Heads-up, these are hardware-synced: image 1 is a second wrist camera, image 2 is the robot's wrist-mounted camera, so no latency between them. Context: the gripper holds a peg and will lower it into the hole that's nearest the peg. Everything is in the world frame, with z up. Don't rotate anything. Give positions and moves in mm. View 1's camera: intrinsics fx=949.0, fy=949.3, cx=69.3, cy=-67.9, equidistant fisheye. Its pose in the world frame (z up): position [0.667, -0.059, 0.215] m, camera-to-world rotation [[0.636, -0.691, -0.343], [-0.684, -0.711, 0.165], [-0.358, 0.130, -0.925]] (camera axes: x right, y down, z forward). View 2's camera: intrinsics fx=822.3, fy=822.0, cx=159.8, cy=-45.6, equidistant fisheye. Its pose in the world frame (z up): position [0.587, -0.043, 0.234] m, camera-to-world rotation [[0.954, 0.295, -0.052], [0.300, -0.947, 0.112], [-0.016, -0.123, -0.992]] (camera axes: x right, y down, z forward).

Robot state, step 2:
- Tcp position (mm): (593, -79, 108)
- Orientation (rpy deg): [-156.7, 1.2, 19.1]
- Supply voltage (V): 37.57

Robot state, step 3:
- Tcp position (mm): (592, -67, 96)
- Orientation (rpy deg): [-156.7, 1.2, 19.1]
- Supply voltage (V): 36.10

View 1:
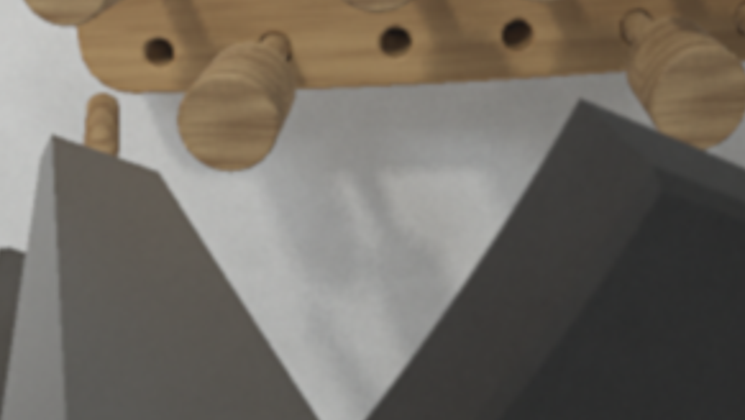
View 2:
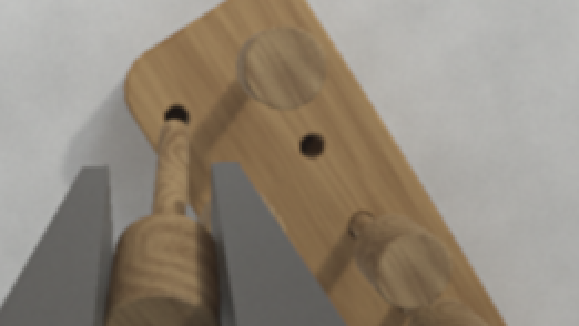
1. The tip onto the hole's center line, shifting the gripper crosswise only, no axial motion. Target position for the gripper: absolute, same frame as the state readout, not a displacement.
(593, -67, 96)
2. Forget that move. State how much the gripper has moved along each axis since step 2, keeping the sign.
(-1, 12, -12)
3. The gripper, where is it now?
(592, -67, 96)
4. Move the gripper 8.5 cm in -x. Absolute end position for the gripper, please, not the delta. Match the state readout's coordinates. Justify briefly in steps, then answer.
Now at (592, -67, 96)
Move by (-85, 0, 0)
x: 592 - 85 = 507
y: -67 + 0 = -67
z: 96 + 0 = 96
Answer: (507, -67, 96)
